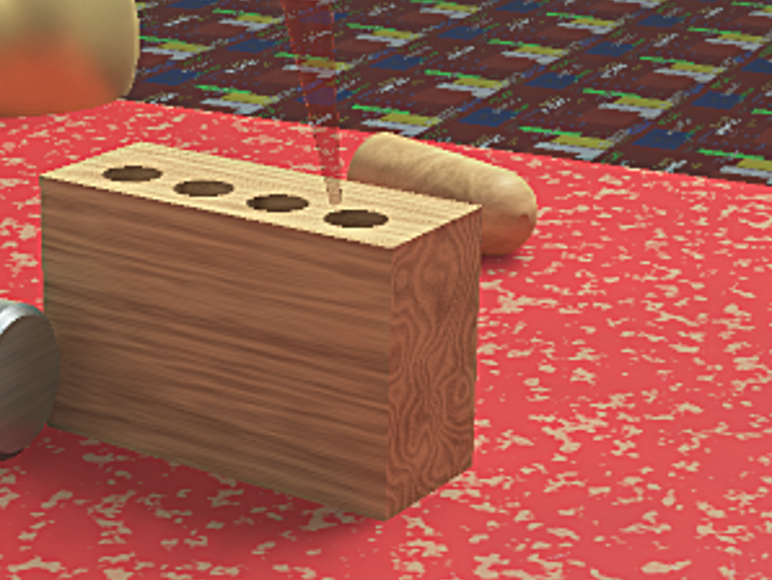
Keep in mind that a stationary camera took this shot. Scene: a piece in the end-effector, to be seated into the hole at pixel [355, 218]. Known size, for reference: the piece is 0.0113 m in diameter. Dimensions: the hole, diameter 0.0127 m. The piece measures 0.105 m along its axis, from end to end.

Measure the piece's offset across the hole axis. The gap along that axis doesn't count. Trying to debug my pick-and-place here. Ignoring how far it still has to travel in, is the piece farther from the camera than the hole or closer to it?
Closer
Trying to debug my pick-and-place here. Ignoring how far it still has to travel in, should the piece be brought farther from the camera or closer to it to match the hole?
Farther
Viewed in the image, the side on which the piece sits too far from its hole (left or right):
Left
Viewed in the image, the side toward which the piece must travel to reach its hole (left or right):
Right
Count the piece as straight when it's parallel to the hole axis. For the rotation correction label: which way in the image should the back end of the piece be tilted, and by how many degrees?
Right, 9°
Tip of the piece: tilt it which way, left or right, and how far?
9° to the left
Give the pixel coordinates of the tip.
[336, 203]
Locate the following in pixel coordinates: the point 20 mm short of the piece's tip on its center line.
[321, 100]
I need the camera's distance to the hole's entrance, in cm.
42.7 cm
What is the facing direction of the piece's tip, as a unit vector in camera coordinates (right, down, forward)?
[0.14, 0.93, 0.33]
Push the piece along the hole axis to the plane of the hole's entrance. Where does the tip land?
[335, 236]
